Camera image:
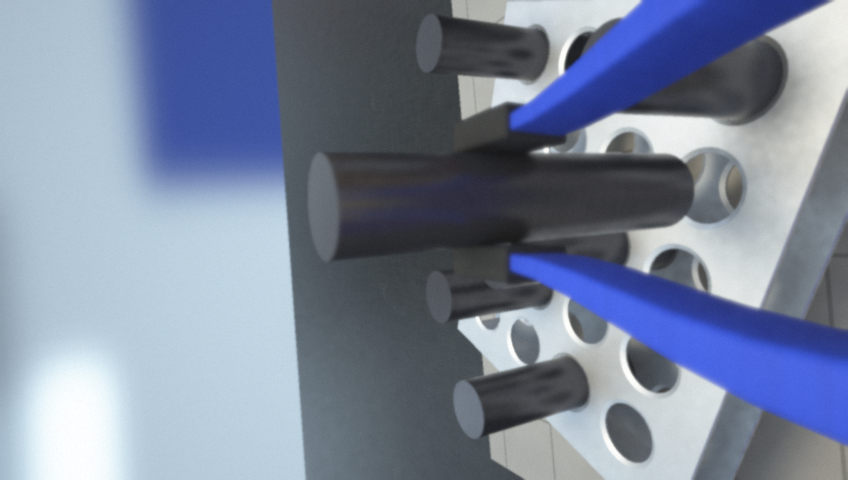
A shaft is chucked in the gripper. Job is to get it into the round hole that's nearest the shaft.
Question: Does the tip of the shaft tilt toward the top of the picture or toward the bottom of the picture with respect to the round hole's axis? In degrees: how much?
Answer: 0°
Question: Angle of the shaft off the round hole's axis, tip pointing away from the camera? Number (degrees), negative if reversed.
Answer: 0
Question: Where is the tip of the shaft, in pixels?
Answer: x=659, y=190
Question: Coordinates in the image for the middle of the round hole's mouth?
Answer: x=704, y=188
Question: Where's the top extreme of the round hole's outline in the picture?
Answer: x=704, y=152
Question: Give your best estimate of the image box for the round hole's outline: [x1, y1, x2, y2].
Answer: [672, 152, 740, 224]
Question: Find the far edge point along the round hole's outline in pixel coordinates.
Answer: x=672, y=190
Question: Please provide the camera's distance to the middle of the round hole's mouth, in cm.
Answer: 17.4 cm
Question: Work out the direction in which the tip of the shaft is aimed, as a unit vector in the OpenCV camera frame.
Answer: [0.89, -0.08, 0.45]
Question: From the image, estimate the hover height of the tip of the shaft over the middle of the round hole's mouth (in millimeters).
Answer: 20.0
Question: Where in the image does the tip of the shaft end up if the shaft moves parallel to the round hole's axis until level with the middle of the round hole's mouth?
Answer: x=704, y=188
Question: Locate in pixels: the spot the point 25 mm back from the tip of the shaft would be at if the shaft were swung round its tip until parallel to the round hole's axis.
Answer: x=594, y=194
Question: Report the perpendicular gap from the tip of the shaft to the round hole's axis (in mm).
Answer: 0.0
